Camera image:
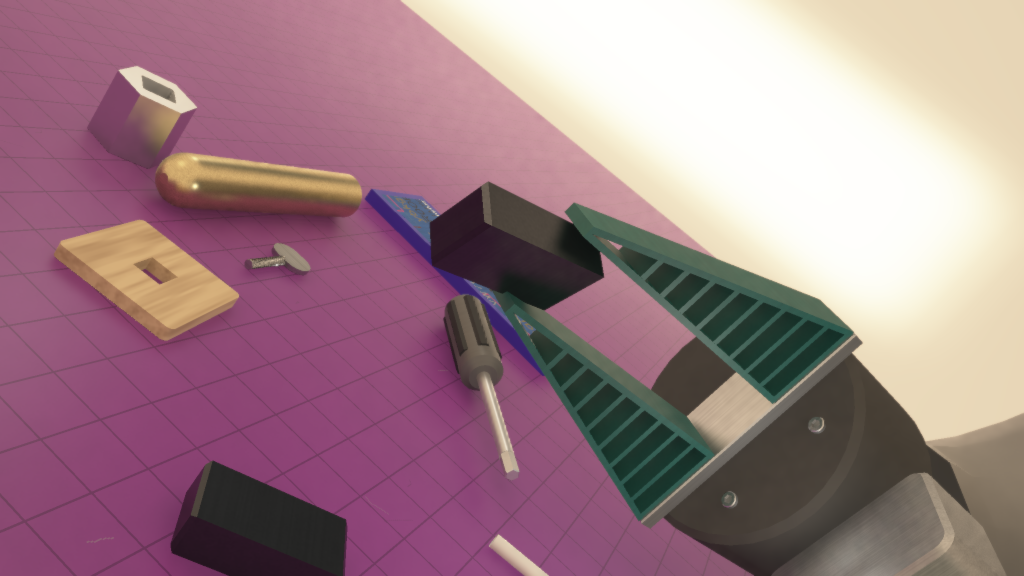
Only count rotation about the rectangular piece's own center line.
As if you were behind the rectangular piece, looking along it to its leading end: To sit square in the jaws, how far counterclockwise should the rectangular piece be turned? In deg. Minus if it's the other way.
-26

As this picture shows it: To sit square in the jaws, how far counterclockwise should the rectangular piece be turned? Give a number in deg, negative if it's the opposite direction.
26

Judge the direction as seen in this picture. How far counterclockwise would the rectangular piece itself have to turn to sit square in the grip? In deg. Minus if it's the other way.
26
